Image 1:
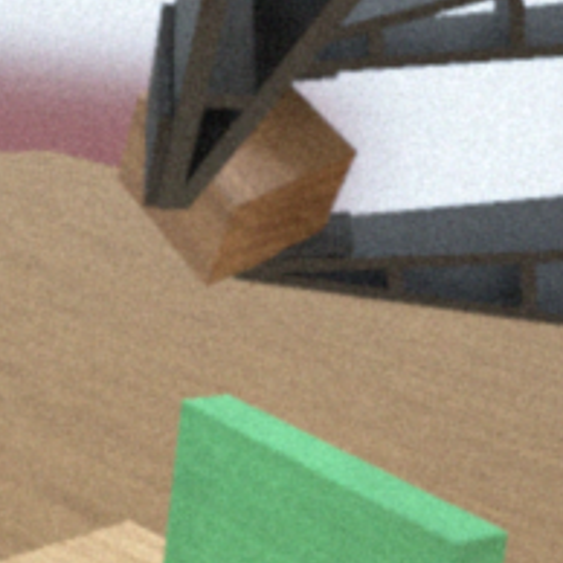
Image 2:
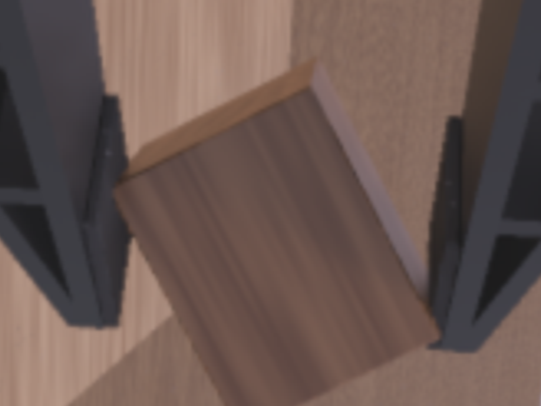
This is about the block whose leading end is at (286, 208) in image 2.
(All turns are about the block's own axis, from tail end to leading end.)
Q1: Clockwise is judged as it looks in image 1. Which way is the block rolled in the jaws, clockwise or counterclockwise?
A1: clockwise
